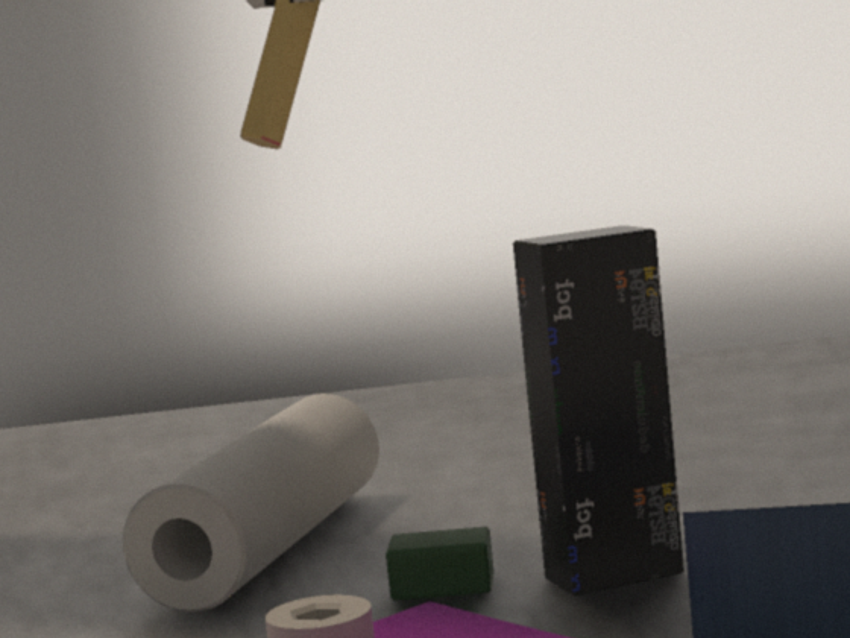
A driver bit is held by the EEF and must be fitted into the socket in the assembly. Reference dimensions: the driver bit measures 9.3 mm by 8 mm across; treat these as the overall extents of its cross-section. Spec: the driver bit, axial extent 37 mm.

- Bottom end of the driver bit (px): (260,142)
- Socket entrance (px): (318,611)
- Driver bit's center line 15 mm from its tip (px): (280,67)
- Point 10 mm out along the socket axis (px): (312,561)
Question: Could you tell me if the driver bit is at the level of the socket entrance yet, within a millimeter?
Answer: No
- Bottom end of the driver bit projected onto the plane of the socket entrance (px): (314,604)
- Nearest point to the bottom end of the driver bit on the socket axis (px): (262,143)
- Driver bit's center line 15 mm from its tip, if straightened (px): (250,62)
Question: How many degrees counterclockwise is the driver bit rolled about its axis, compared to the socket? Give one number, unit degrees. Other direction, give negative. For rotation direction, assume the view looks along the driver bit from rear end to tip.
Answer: -3
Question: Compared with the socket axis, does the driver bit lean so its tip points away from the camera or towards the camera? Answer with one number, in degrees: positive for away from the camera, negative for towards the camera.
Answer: -13
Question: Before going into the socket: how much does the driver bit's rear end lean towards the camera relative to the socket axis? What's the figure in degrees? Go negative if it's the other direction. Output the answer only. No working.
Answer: -13
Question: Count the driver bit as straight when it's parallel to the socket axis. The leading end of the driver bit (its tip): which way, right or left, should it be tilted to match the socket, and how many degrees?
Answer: Right, 22°
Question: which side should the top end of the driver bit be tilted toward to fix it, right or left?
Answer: left
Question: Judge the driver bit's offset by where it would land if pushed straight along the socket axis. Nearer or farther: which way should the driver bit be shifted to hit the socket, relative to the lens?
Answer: Nearer
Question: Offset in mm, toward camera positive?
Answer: -5 mm
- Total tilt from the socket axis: 25 deg
